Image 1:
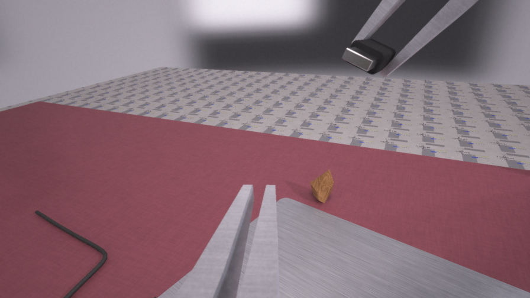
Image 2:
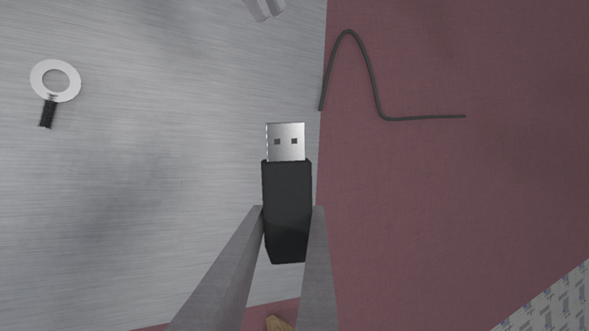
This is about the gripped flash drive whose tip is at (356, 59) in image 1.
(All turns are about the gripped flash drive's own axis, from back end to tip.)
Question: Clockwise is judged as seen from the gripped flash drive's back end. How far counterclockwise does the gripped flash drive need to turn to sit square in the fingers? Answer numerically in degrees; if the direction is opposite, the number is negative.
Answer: 14
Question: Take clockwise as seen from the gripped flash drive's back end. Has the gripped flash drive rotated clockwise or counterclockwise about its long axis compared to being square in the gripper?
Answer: Clockwise
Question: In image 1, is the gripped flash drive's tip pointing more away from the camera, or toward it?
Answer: Toward
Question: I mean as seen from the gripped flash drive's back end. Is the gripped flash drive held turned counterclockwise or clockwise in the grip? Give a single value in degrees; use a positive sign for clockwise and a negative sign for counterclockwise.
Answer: 14
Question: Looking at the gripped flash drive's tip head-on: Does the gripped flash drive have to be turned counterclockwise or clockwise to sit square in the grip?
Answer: Clockwise
